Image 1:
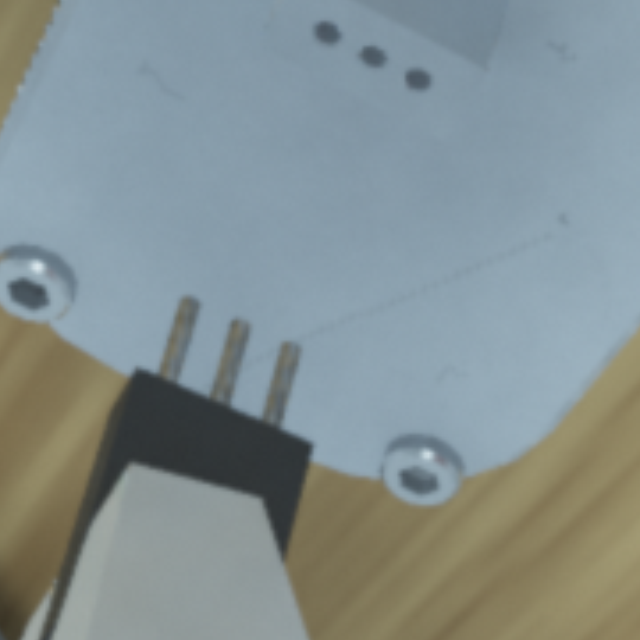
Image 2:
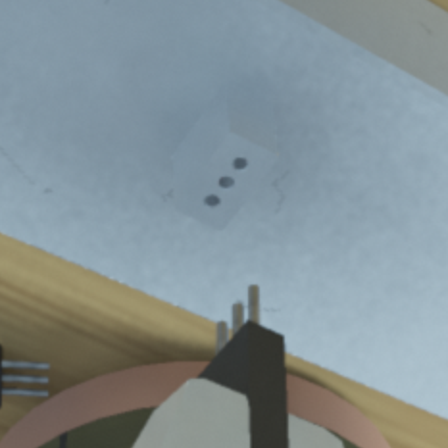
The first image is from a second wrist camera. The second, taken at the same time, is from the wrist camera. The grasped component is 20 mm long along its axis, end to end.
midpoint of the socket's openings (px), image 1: [372, 58]
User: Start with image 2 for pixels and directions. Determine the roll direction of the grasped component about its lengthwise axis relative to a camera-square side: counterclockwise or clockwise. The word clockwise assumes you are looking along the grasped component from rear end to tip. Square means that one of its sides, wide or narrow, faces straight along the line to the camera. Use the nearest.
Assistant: clockwise
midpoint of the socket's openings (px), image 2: [226, 183]
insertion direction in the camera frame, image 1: [0.20, -0.79, 0.58]
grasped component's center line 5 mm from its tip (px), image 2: [238, 349]
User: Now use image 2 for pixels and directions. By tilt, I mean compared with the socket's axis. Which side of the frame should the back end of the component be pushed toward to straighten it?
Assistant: Right
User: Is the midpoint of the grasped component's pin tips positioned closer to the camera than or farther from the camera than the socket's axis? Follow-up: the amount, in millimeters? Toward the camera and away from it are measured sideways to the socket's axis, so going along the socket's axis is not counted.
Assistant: 1.9 mm closer
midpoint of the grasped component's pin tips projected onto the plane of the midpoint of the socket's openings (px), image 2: [227, 166]
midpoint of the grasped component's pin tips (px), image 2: [237, 306]
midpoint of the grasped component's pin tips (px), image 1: [241, 325]
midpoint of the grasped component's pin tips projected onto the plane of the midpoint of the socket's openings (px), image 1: [334, 54]
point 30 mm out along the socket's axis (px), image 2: [243, 416]
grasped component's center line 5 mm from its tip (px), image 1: [217, 408]
